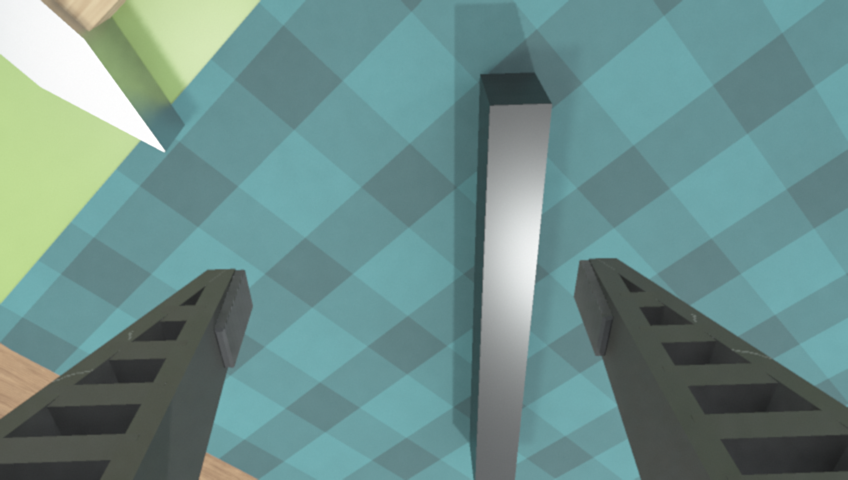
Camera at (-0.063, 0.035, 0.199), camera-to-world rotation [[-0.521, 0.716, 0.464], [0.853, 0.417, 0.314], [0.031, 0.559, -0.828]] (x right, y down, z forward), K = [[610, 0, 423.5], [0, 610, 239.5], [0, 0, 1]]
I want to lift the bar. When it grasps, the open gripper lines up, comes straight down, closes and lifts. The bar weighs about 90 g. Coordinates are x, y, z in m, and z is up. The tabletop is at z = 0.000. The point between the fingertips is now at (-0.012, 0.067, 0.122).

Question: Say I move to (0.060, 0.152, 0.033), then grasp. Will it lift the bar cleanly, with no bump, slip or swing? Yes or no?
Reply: No

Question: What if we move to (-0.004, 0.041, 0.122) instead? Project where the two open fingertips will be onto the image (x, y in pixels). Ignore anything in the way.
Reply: (64, 254) and (409, 244)

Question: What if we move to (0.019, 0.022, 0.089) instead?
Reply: (14, 198) and (270, 192)
